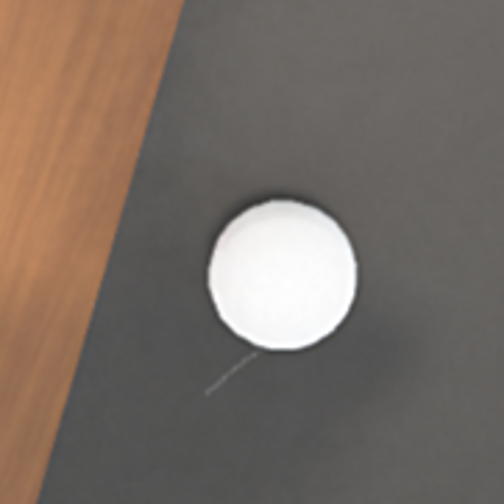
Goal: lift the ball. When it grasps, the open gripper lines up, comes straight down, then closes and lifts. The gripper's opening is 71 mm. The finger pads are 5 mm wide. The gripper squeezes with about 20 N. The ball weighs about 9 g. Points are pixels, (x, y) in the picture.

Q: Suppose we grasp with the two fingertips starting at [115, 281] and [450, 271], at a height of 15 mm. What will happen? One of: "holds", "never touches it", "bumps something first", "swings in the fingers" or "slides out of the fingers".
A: holds
